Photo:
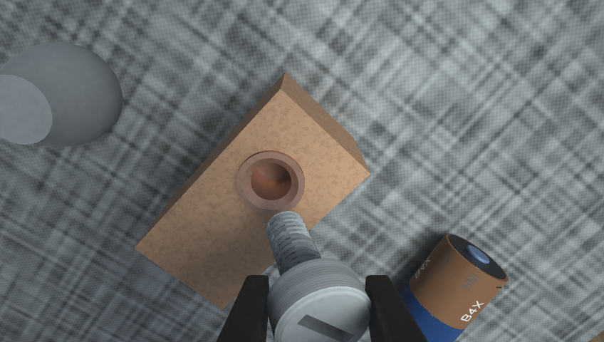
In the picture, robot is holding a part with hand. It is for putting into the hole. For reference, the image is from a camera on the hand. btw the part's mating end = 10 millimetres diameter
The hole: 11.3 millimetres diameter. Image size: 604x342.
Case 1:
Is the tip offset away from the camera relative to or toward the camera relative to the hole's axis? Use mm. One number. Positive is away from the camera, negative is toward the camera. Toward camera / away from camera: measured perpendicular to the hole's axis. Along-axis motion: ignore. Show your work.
Tip at (284, 226), hole at (270, 184)
Gap along the axis ≈ 11.5 mm
Pushed straight in, it lands at (286, 206)
Its miss has a component of 19.3 px away from the camera
Scale that way ≈ 3.29 px/mm
Offset = 19.3 / 3.29 = 5.9 mm
Answer: 5.9
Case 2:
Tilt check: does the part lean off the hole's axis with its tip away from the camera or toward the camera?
Toward
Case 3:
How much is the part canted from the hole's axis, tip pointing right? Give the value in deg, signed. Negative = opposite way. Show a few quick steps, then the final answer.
Tip at (284, 226)
30 mm back along its center line: (323, 321)
If it were straight, that would be at (278, 310)
The difference has a component of 47.5 px right
At about 5.5 px/mm, that's 47.5 / 5.5 = 8.6 mm
Its rear end leans asin(8.6 / 30) = 17° that way, so its tip points left
Answer: -17
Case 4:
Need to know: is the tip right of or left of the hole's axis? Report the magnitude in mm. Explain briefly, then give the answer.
Tip at (284, 226), hole at (270, 184)
Gap along the axis ≈ 11.5 mm
Pushed straight in, it lands at (286, 206)
Its miss has a component of 18.1 px right
Scale that way ≈ 3.63 px/mm
Offset = 18.1 / 3.63 = 5.0 mm
Answer: Right, 5.0 mm
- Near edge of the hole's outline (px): (272, 165)
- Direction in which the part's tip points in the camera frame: [-0.28, -0.47, 0.84]
